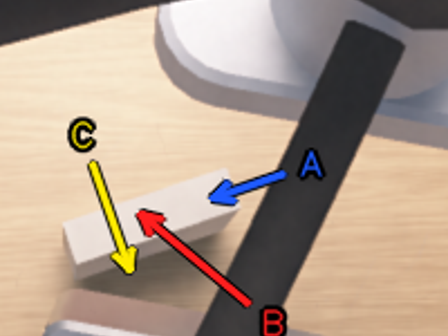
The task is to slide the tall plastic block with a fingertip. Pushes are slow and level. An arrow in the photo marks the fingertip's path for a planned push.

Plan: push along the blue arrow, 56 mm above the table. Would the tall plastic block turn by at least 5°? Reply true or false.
false

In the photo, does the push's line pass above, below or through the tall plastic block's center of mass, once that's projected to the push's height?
Through it

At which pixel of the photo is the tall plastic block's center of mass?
[147, 226]

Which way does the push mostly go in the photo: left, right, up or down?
left

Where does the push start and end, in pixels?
From [282, 174] to [213, 198]
